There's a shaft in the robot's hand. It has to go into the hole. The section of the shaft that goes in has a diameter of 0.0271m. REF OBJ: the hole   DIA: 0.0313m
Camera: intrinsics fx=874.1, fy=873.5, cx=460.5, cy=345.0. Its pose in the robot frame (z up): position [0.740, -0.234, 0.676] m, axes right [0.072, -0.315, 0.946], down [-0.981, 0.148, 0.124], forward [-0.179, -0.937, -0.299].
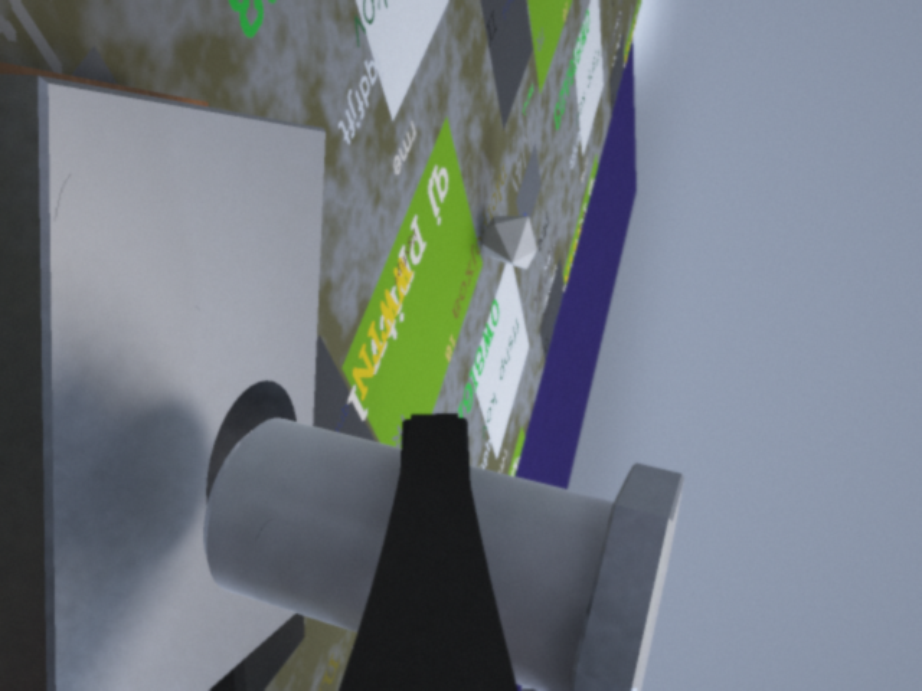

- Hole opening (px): (256, 464)
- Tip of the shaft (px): (247, 500)
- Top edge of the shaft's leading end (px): (269, 428)
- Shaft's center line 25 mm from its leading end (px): (394, 542)
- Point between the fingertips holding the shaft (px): (438, 510)
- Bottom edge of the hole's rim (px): (236, 549)
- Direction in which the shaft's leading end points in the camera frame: [-0.94, -0.20, 0.29]
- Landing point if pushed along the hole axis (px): (181, 487)
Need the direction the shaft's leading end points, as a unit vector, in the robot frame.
[0.07, 0.00, -1.00]
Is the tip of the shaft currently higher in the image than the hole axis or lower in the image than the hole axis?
Lower
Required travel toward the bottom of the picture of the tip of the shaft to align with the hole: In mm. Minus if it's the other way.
-6.2
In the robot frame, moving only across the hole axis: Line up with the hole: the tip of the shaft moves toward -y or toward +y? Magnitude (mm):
22.5 mm -y
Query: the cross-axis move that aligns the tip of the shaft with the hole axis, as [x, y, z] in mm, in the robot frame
[-2.7, -22.5, 0.0]
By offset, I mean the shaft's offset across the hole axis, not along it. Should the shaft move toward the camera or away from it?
away
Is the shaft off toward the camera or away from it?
toward
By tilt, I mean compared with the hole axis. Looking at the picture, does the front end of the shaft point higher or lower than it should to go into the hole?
higher
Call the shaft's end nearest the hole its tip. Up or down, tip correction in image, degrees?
Down 3.9°
